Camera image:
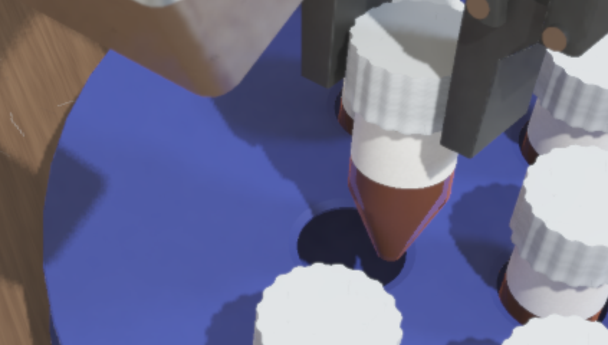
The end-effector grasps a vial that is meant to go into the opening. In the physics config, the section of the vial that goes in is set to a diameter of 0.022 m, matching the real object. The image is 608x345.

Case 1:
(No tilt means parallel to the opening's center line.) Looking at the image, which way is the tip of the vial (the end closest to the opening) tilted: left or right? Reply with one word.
right
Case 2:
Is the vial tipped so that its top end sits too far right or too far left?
left
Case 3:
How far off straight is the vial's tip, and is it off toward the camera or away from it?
8°, toward the camera
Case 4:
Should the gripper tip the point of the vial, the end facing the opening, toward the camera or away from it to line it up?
Away from it
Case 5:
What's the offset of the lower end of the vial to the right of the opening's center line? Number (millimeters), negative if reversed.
8.4
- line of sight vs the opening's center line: 40 degrees
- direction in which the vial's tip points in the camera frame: [0.01, 0.72, 0.70]
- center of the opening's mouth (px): (352, 246)
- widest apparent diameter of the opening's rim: 110 px
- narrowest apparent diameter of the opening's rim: 84 px
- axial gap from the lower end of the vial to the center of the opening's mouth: 0.6 mm
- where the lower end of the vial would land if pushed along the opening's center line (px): (388, 254)
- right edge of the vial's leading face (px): (401, 254)
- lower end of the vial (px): (389, 252)
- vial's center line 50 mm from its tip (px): (416, 68)
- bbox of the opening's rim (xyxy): [297, 204, 406, 289]
